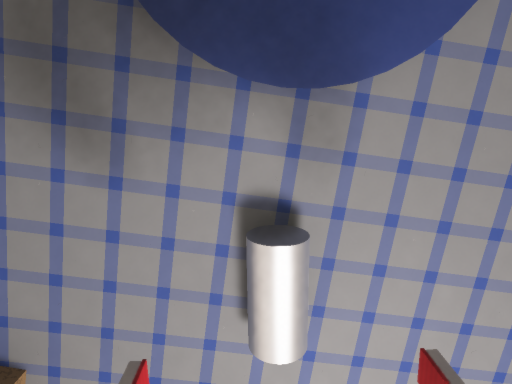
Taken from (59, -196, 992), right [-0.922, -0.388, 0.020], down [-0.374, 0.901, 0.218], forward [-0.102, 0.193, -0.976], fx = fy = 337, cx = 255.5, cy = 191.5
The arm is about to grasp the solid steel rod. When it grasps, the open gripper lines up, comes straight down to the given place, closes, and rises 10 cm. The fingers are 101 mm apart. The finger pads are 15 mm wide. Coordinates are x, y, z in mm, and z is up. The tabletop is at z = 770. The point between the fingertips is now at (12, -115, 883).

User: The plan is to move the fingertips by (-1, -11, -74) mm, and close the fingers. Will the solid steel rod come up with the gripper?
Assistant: No

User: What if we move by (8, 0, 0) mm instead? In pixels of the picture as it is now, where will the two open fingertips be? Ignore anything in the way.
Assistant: (128, 368) and (399, 357)

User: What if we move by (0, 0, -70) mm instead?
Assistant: (184, 284) and (359, 277)
